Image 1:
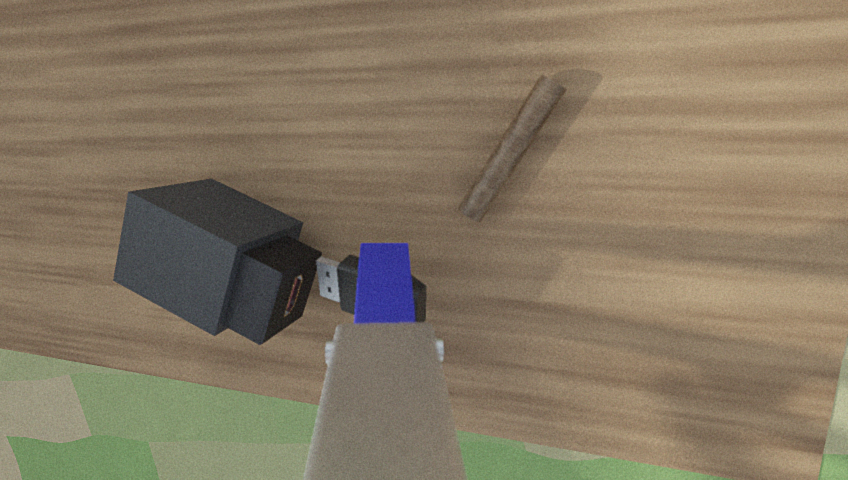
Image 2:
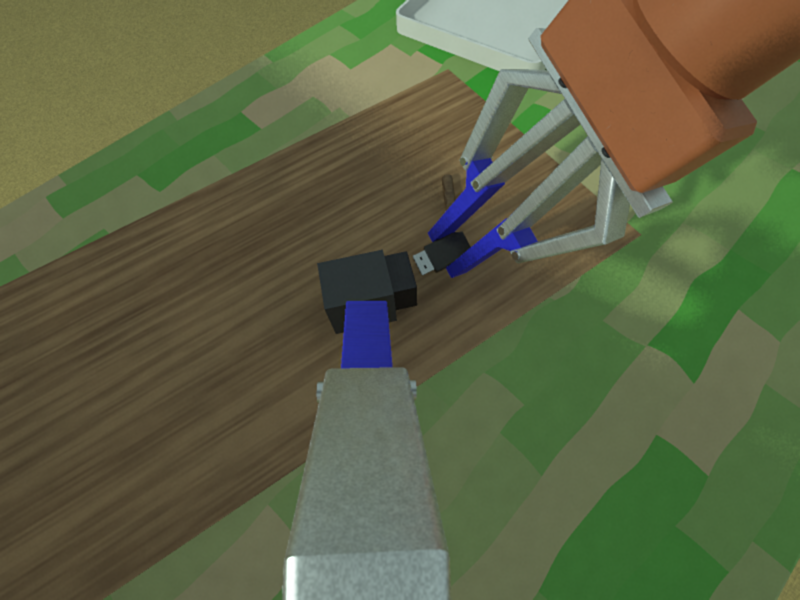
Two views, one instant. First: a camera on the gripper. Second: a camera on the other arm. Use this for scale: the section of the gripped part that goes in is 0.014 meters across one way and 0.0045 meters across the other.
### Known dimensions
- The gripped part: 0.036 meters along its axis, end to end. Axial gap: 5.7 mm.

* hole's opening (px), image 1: (293, 294)
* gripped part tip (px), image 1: (321, 274)
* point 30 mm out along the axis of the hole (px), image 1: (374, 335)
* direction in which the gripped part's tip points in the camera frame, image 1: [-0.89, -0.26, 0.37]
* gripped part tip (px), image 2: (417, 266)
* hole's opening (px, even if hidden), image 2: (412, 277)
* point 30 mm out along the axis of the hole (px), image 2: (457, 267)
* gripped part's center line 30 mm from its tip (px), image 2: (458, 246)
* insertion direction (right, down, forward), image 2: [-0.97, 0.21, -0.06]
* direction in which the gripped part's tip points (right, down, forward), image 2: [-0.90, 0.44, -0.03]
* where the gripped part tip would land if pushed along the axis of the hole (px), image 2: (408, 268)
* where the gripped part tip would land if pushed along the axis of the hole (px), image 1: (307, 267)

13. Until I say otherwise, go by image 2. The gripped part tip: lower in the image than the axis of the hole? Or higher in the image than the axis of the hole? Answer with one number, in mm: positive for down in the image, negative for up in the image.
-6.3

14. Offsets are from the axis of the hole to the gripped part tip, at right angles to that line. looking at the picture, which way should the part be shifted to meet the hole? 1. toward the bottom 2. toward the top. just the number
1

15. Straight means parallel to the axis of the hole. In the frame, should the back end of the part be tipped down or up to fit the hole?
down

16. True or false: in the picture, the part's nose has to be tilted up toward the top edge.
True

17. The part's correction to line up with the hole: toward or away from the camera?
Toward

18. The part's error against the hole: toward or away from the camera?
Away

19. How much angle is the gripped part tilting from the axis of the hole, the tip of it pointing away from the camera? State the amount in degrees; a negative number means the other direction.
1

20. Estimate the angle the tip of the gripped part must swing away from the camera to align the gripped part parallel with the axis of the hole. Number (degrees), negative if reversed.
-1

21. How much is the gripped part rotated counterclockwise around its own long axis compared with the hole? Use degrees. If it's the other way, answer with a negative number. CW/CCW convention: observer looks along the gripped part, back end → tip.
19

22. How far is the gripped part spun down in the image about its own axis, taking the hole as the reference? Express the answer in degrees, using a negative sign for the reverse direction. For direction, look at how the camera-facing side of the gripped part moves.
19

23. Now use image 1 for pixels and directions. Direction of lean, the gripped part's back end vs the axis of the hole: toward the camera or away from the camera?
toward
